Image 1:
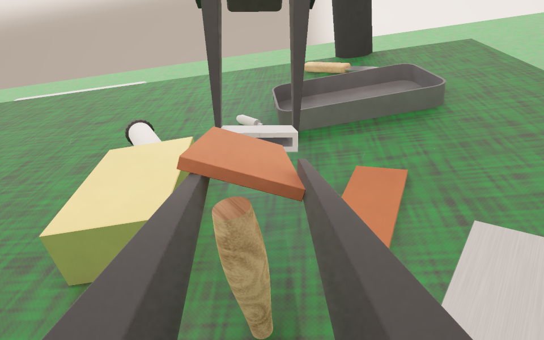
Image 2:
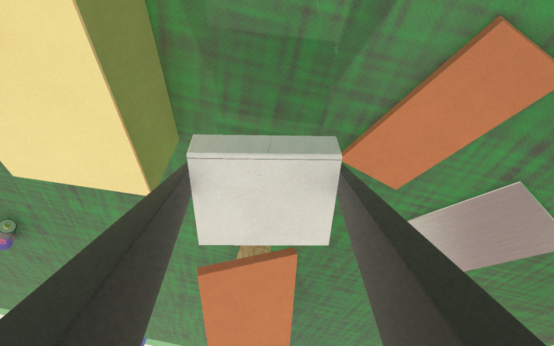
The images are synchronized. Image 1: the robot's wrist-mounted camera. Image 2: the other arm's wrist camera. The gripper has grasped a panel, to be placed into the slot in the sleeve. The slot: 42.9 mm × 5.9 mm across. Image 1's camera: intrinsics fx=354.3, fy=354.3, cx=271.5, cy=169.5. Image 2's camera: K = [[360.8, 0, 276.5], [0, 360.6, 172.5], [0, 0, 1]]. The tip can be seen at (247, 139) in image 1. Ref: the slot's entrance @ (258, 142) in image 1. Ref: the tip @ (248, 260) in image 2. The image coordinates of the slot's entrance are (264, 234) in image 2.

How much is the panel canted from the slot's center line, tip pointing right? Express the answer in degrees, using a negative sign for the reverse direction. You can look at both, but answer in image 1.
0
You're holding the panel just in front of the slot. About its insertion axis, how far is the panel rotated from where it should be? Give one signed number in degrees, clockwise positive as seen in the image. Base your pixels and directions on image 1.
+16°
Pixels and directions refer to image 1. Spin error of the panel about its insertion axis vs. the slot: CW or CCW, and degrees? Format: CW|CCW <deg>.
CW 16
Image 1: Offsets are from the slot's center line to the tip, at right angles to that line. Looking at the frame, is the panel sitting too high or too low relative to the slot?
Too high
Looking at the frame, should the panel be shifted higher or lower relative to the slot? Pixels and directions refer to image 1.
Lower
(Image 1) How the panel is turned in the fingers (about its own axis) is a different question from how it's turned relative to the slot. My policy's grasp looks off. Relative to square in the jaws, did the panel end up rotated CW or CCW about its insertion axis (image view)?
CW
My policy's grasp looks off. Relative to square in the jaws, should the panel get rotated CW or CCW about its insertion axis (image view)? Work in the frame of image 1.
CCW
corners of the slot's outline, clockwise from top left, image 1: (222, 138), (292, 137), (292, 146), (223, 147)
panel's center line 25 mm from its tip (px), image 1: (246, 145)
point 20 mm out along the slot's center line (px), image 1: (258, 147)
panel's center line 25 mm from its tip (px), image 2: (249, 298)
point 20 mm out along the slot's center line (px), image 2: (263, 267)
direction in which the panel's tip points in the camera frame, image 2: [0.03, -0.82, -0.57]
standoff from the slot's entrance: 1.14 cm
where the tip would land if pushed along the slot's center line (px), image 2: (247, 240)
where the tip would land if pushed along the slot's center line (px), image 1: (247, 136)
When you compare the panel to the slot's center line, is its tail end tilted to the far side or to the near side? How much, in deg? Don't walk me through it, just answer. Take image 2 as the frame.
0°
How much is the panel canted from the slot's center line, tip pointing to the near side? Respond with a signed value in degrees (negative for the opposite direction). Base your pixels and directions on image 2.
0
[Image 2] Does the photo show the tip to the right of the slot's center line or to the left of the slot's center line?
left
